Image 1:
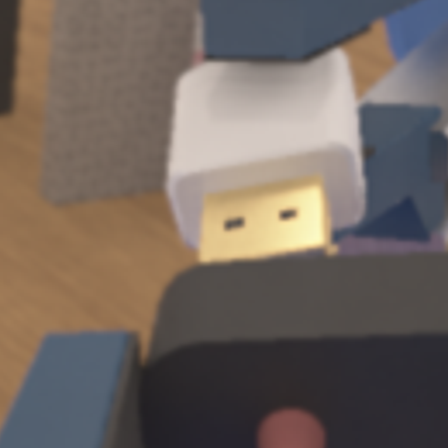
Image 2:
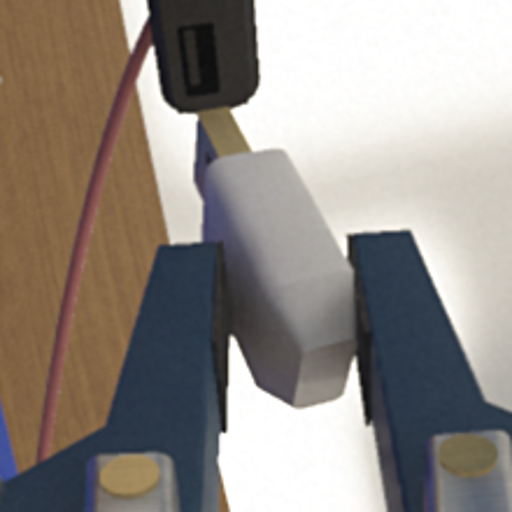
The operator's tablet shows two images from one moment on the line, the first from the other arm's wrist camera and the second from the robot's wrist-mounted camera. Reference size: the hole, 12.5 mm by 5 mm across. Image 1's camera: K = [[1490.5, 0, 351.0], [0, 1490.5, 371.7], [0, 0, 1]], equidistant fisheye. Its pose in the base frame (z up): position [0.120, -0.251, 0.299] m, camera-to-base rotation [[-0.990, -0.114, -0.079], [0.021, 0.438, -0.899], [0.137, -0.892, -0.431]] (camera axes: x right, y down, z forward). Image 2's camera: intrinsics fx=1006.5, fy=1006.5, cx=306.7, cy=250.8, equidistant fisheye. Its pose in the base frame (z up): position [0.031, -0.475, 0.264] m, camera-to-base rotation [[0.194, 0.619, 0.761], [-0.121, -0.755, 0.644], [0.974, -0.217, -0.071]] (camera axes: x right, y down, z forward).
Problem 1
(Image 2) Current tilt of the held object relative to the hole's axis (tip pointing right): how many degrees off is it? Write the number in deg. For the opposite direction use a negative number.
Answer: -12

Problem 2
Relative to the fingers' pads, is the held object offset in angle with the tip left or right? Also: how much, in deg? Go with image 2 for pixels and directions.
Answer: left, 18°

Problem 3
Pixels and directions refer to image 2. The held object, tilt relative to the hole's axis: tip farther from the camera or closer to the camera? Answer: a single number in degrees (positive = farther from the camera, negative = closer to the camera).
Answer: -1

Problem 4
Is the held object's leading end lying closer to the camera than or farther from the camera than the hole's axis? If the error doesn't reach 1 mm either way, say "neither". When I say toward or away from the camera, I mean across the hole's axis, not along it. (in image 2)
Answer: farther

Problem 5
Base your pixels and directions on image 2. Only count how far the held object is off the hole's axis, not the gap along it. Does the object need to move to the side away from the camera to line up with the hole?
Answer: No

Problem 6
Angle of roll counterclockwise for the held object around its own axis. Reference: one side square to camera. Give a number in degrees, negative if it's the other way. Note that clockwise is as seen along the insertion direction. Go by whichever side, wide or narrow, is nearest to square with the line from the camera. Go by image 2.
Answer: -22

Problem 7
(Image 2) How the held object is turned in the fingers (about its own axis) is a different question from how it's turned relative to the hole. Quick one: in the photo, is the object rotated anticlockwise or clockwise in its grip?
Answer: It's rotated clockwise in its grip.

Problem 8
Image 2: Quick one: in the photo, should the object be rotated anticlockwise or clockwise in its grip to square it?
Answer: It should be rotated anticlockwise in its grip.

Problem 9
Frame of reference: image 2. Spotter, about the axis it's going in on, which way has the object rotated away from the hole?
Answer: Clockwise
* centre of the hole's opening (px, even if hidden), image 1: (295, 339)
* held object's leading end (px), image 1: (266, 273)
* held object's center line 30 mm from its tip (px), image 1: (267, 108)
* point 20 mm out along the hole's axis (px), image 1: (299, 243)
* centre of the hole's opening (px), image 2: (199, 60)
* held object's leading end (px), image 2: (210, 143)
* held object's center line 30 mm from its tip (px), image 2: (295, 317)
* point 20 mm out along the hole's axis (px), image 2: (214, 159)
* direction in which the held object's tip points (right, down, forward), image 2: [-0.37, -0.71, 0.60]
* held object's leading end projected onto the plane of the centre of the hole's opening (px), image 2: (200, 77)
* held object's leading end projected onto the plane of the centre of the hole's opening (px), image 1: (260, 342)
